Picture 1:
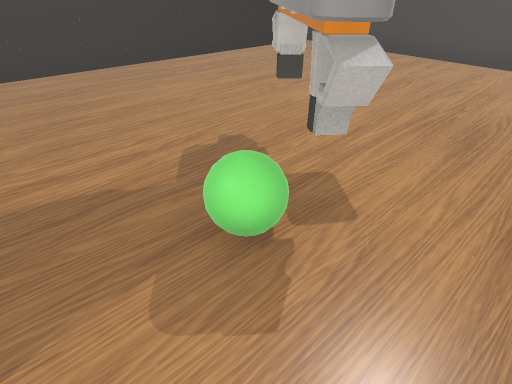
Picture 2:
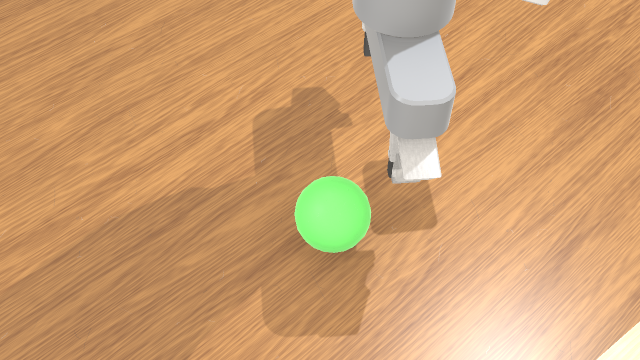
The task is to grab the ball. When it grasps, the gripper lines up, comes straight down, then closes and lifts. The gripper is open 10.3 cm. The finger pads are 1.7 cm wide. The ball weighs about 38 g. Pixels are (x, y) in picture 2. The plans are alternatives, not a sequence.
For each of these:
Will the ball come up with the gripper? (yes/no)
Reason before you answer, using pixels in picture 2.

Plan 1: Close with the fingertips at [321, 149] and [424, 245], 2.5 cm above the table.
Way in: clear.
The fingers overlap it by 1.2 cm from their tips.
They meet a corner or a slope.
That's too steep for friction to hold.
Answer: no

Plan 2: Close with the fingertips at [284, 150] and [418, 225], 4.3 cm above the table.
Way in: clear.
The fingers overlap it by 0.6 cm from their tips.
They meet a corner or a slope.
That's too steep for friction to hold.
Answer: no
